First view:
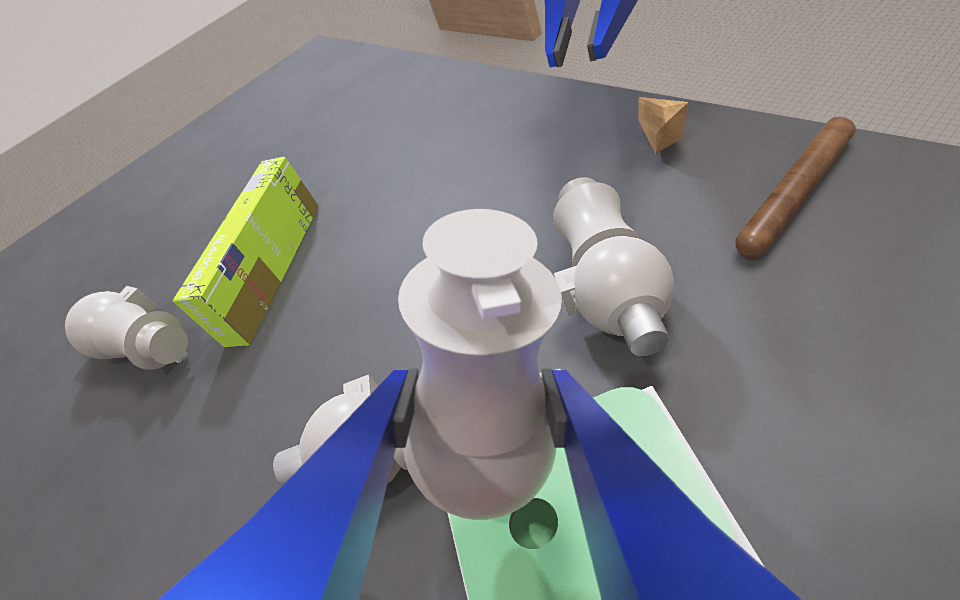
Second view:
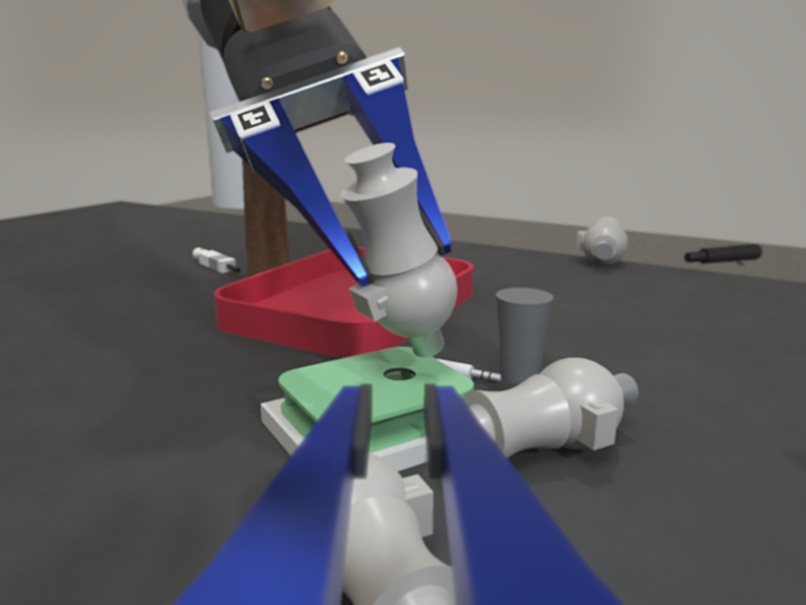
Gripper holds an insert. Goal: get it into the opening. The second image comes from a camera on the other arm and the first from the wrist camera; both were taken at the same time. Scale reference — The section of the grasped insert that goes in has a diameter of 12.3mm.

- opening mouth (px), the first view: x=533, y=522
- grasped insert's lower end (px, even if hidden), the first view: x=479, y=496
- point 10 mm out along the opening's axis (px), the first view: x=523, y=508
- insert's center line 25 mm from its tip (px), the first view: x=479, y=439
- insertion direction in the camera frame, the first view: [0.31, 0.63, 0.71]
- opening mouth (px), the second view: x=399, y=374
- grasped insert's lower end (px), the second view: x=428, y=348
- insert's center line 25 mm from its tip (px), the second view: x=411, y=292
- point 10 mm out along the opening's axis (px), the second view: x=399, y=349
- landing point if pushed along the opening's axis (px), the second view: x=428, y=374
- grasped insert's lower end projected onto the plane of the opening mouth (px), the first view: x=492, y=512
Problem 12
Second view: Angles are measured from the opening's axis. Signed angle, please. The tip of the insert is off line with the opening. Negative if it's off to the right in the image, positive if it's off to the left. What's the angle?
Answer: -15°
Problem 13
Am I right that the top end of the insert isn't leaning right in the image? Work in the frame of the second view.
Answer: Yes
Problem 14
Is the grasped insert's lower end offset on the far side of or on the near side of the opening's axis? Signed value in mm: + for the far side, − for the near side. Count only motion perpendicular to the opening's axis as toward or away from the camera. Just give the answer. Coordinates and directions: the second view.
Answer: -0.5
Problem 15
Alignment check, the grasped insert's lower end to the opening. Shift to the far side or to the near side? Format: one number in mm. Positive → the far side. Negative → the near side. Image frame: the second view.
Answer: 0.5
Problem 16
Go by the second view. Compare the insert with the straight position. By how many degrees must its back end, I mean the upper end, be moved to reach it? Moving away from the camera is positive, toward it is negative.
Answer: +11°
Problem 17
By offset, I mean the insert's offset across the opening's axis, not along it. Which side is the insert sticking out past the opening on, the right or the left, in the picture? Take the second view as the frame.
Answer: right
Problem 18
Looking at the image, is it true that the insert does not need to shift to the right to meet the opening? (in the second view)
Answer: Yes
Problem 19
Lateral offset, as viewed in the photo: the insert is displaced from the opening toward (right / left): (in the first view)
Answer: Left
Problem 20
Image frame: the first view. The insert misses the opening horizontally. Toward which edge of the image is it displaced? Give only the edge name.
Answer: left
